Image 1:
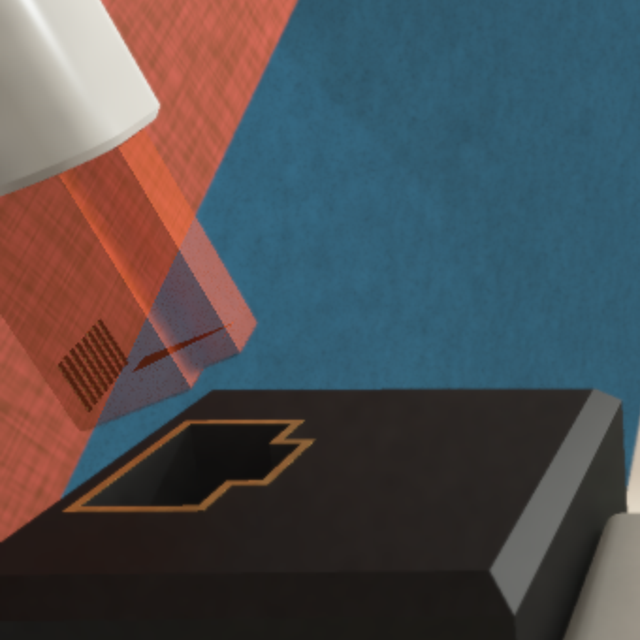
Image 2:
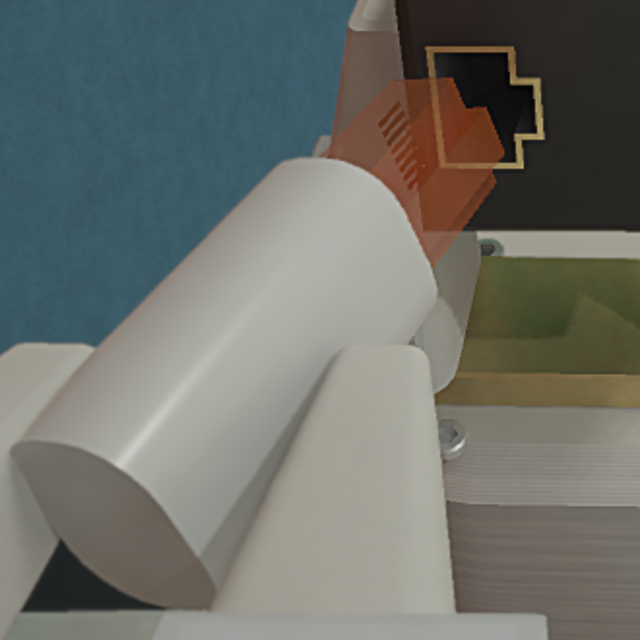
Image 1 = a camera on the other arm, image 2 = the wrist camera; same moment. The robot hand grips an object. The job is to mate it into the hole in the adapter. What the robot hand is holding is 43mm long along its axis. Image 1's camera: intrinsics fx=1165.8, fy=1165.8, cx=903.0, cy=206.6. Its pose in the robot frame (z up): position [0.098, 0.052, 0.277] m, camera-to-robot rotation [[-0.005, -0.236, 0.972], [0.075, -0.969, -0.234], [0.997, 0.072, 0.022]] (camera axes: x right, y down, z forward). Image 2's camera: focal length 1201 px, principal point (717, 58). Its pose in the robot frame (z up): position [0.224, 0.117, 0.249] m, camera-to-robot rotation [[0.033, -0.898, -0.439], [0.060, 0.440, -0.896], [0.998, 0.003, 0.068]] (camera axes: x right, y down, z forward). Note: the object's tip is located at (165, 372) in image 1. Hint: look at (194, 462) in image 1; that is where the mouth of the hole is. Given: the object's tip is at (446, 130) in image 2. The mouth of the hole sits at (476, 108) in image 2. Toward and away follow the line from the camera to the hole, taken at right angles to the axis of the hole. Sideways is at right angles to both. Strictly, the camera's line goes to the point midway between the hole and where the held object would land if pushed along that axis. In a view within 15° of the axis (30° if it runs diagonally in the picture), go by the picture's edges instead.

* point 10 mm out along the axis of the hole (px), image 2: (455, 162)
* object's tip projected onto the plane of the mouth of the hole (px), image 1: (177, 456)
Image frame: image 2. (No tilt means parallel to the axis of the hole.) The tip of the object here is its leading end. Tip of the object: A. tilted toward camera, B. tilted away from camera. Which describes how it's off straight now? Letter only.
A
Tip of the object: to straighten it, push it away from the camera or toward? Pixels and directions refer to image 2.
Away
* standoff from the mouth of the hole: 6 mm
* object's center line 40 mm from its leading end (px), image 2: (148, 488)
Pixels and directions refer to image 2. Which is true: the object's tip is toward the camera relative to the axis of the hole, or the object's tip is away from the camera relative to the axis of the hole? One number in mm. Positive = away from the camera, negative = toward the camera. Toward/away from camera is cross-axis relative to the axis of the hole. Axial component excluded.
0
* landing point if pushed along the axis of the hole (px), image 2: (458, 100)
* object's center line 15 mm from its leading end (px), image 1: (36, 166)
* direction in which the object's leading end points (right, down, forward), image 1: [0.29, 0.88, 0.37]
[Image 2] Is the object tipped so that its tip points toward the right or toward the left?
Its tip points toward the right.
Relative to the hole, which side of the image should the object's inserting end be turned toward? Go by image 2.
Left
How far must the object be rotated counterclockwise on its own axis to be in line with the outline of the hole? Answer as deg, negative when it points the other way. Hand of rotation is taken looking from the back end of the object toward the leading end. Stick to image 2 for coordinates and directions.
-14
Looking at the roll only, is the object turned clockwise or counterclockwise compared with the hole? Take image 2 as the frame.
counterclockwise
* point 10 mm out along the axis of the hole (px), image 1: (173, 318)
